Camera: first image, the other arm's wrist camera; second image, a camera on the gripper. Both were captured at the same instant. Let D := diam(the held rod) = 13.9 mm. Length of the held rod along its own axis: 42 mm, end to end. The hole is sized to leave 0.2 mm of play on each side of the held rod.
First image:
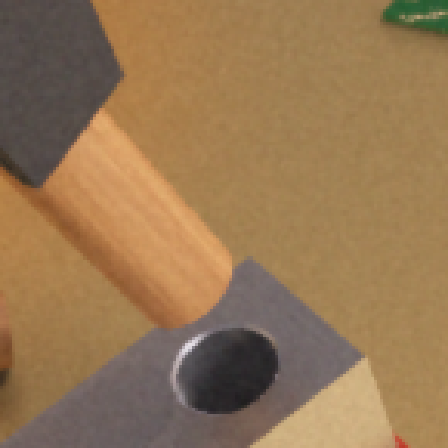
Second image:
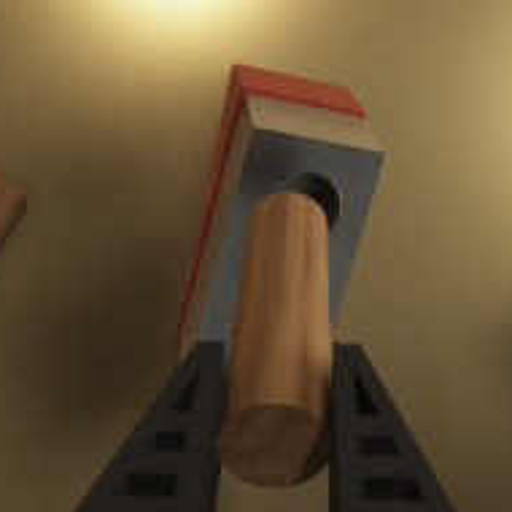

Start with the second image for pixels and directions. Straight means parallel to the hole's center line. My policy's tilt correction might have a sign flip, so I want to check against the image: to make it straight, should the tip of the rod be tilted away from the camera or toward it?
The tip should be tilted away from the camera.
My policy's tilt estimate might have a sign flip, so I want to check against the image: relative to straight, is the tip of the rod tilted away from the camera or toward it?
The tip is tilted toward the camera.
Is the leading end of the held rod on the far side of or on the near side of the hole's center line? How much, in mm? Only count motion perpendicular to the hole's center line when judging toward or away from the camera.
near side, 4 mm
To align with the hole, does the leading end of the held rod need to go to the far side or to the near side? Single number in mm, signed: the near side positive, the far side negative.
-4
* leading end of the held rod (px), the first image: (186, 283)
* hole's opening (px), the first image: (225, 367)
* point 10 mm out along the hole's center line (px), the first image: (203, 322)
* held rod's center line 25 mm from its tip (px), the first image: (76, 167)
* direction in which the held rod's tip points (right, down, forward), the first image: [0.54, 0.53, 0.65]
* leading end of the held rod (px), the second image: (287, 225)
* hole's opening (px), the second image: (304, 208)
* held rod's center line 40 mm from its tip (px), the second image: (275, 432)
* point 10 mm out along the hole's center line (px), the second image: (312, 234)
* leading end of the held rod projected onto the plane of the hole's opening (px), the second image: (279, 195)
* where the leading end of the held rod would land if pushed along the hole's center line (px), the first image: (213, 338)
